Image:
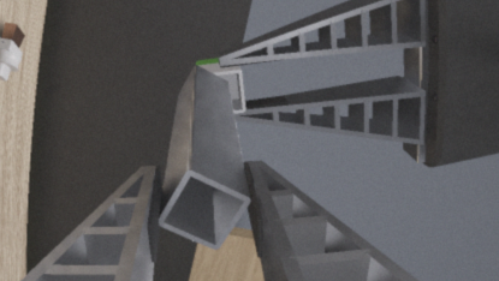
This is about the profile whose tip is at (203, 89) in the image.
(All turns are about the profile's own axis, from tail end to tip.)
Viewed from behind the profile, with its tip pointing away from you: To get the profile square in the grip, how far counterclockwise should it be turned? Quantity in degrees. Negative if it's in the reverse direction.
31

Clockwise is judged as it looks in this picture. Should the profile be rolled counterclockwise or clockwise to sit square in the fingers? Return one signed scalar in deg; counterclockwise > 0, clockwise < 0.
31

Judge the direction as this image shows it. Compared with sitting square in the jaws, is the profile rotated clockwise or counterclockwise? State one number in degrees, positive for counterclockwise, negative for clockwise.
-31
